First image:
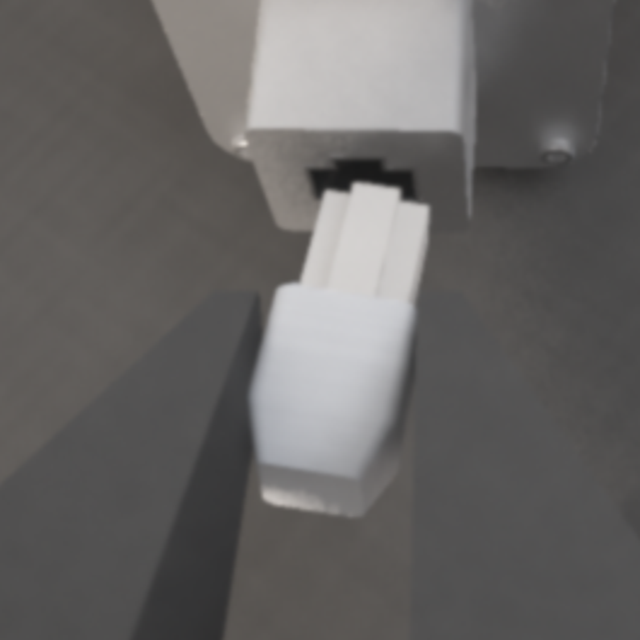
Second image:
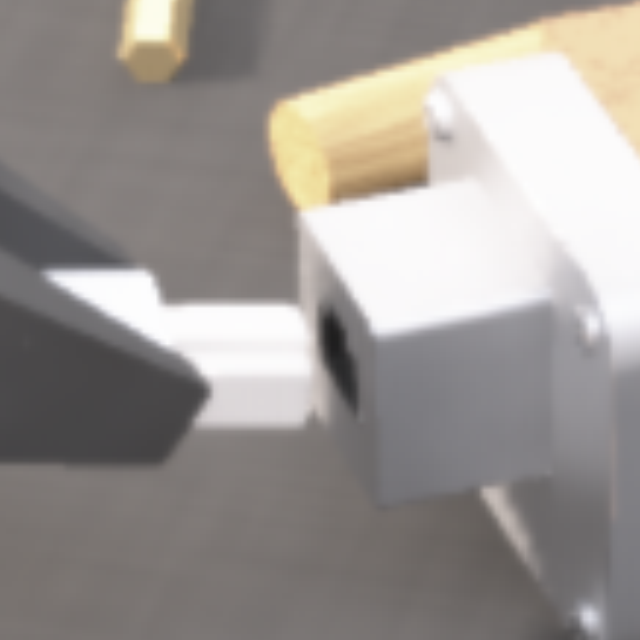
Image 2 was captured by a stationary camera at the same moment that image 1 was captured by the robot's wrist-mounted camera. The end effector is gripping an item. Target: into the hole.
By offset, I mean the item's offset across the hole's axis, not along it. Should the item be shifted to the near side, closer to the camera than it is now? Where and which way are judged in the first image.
No
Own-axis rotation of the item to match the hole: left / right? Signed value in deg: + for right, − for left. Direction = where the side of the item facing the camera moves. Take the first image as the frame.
-4
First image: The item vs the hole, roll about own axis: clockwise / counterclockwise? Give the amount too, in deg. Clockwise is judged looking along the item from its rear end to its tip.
clockwise, 4°
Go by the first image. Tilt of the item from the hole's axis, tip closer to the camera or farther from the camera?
farther
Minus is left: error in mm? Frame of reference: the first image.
2.0 mm
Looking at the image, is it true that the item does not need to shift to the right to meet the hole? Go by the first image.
Yes
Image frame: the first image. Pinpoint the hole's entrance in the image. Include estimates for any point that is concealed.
(363, 184)
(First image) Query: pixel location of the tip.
(378, 214)
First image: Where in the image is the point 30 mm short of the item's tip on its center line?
(320, 451)
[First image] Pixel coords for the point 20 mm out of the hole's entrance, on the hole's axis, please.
(349, 342)
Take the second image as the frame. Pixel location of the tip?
(297, 365)
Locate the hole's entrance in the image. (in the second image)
(338, 361)
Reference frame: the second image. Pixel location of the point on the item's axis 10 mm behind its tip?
(203, 366)
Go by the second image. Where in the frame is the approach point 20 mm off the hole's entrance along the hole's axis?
(155, 399)
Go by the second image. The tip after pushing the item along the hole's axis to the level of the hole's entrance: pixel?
(345, 355)
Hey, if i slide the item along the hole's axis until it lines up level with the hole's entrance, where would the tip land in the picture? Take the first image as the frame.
(381, 175)
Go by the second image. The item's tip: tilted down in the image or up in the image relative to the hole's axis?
down
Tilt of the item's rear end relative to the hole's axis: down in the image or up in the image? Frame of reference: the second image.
up
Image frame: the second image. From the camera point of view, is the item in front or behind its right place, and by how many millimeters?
In front, 3.2 mm
